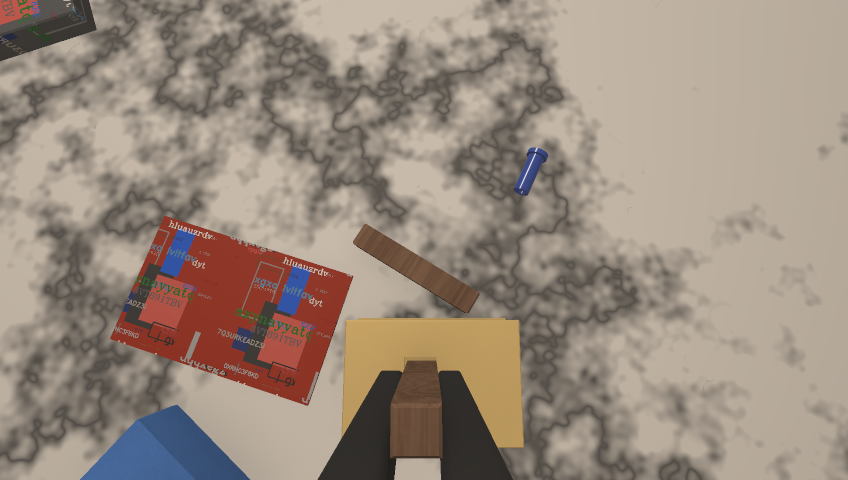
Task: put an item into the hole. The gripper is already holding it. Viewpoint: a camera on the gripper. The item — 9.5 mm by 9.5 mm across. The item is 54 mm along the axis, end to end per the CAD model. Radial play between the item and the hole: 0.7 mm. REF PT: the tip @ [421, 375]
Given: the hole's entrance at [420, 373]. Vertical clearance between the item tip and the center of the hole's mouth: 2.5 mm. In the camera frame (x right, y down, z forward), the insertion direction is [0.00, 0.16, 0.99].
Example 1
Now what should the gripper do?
It's lined up and straight, so push it straight in.

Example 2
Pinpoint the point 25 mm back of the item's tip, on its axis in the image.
[420, 393]

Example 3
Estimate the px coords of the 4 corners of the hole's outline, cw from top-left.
[404, 356], [436, 356], [436, 390], [404, 390]

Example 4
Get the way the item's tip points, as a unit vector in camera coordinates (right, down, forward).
[0.00, 0.16, 0.99]

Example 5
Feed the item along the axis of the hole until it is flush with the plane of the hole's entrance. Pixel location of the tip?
[422, 373]
